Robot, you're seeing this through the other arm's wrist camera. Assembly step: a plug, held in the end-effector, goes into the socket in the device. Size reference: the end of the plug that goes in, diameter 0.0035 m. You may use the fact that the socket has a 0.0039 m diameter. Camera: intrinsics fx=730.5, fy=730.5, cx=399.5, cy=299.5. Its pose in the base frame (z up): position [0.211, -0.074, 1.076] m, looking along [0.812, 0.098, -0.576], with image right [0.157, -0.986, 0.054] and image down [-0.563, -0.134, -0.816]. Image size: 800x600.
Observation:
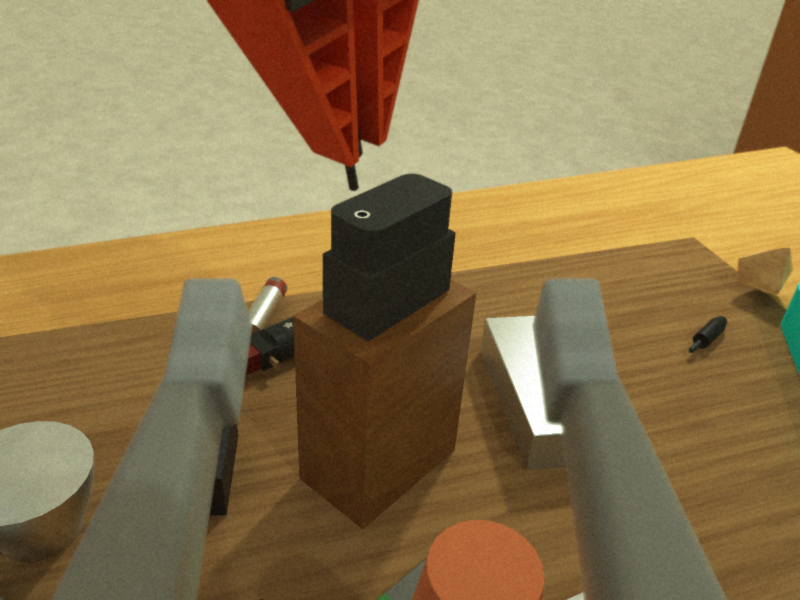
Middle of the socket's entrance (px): (362, 214)
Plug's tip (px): (354, 189)
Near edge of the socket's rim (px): (362, 217)
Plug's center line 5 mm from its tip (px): (351, 177)
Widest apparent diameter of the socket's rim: 11 px
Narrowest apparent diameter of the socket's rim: 5 px
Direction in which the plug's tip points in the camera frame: [0.12, 0.75, 0.65]
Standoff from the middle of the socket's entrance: 11.9 mm
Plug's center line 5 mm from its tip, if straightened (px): (354, 176)
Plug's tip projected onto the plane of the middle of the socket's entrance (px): (353, 219)
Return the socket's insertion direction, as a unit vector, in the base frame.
[0.00, 0.00, -1.00]
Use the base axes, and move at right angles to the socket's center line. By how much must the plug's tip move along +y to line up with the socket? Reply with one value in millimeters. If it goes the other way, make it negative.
-2.3
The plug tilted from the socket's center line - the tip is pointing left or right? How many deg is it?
Right, 10 deg
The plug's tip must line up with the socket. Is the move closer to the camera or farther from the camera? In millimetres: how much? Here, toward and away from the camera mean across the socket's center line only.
Farther, 3.6 mm
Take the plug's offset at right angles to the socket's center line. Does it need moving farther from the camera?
Yes.
